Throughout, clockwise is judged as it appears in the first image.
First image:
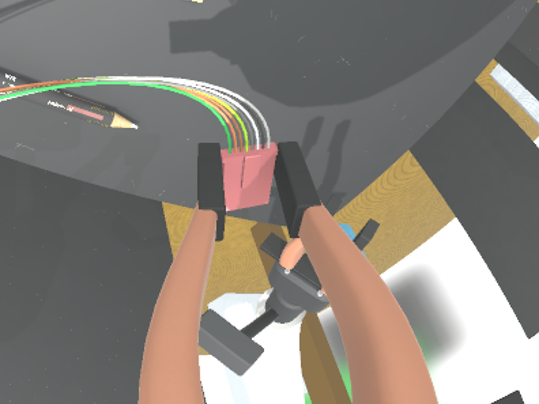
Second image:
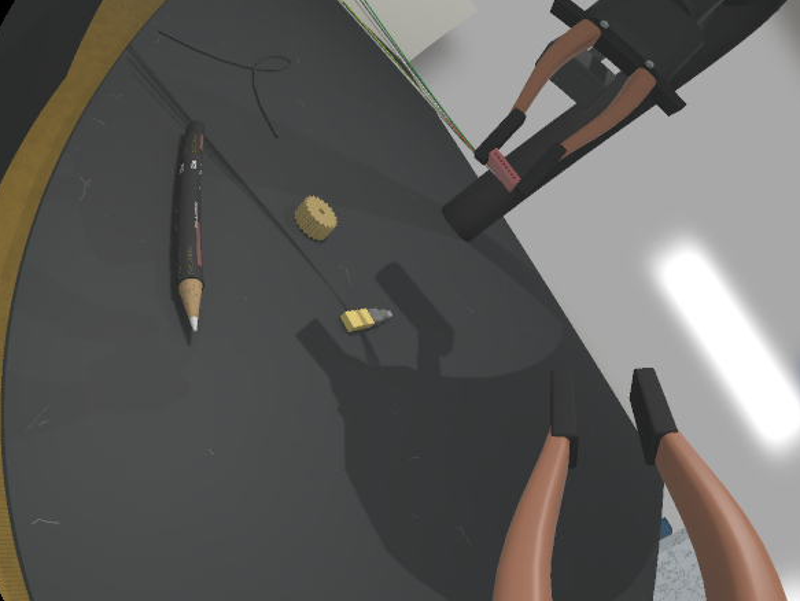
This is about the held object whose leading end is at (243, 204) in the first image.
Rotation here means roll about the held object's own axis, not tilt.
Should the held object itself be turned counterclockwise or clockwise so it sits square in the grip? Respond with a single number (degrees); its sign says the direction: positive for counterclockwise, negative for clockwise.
-13

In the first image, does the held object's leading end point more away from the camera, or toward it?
away

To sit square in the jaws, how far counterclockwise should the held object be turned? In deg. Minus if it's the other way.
-13
